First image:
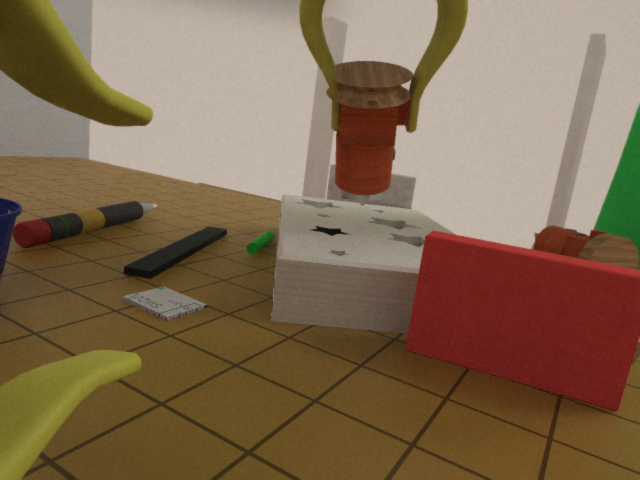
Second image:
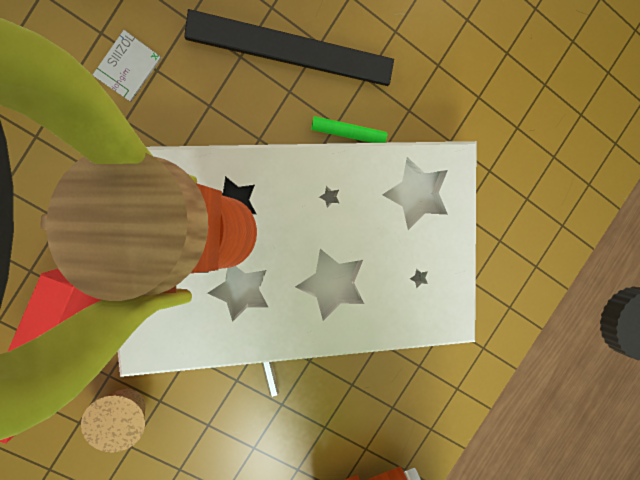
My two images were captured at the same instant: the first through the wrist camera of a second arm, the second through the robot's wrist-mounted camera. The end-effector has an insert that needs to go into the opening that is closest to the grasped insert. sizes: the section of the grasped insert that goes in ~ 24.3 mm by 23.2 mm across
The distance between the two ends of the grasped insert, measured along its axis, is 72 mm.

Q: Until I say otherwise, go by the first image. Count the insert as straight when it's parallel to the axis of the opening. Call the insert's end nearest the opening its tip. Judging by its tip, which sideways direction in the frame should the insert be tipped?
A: Left
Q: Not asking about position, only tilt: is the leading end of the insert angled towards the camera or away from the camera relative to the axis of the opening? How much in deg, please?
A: Away, 22°
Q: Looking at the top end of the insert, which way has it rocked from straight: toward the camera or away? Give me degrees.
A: Toward the camera, 22°
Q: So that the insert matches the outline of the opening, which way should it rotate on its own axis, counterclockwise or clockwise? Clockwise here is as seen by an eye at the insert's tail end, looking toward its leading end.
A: Counterclockwise
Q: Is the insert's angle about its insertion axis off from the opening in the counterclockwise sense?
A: No.
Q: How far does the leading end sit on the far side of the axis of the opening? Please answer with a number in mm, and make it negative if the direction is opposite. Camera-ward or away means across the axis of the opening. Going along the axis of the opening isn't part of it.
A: 3
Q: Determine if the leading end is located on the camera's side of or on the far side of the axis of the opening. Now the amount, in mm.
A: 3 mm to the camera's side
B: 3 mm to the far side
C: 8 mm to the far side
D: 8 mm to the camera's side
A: B
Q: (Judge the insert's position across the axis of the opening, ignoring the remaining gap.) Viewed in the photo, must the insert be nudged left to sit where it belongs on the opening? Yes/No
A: Yes
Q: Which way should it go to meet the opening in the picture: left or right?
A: Left
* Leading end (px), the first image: (361, 195)
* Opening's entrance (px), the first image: (329, 230)
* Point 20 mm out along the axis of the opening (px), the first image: (333, 198)
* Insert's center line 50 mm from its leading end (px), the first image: (367, 114)
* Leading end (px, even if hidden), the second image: (233, 233)
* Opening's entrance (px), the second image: (235, 200)
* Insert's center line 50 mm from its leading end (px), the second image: (164, 227)
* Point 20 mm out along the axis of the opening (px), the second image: (230, 199)
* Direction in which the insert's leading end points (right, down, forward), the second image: [0.24, 0.02, 0.97]
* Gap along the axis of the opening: 23 mm
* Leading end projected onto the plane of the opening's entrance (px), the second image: (238, 230)
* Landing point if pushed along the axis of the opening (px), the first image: (356, 233)
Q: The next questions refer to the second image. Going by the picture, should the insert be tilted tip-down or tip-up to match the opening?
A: tip-up
